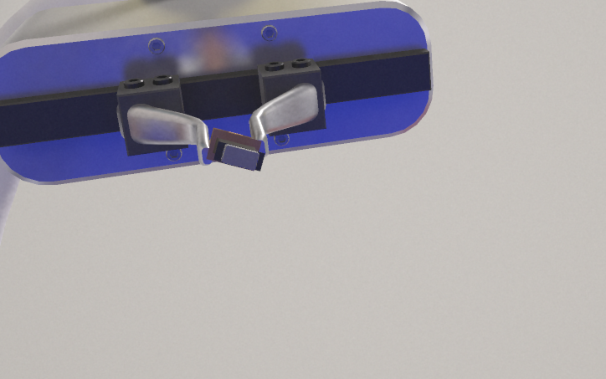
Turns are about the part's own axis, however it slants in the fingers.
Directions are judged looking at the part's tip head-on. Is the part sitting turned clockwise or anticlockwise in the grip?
Clockwise
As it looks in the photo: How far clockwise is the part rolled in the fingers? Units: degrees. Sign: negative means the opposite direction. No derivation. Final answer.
23
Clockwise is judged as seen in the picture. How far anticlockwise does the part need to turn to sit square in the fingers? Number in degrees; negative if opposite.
23
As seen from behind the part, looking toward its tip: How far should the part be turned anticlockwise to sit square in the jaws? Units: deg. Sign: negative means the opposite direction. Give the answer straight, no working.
-23
